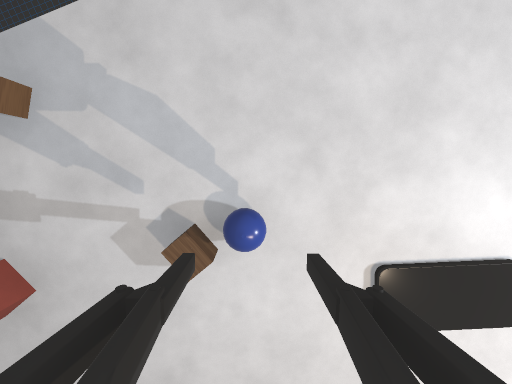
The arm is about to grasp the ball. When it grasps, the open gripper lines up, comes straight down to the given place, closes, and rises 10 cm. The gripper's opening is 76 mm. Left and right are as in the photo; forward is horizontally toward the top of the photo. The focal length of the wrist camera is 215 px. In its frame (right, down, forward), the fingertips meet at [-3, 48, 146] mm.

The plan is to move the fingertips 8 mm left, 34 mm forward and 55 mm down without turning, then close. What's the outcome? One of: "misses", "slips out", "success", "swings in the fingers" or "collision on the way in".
misses

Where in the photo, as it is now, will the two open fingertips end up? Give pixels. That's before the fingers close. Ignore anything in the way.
[200, 200] and [283, 200]

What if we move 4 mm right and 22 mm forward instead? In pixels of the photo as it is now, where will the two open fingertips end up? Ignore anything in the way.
[200, 229] and [314, 230]

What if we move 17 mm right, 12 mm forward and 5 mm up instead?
[218, 247] and [334, 248]

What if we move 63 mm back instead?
[197, 347] and [304, 347]

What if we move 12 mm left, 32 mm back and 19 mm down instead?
[187, 290] and [284, 290]
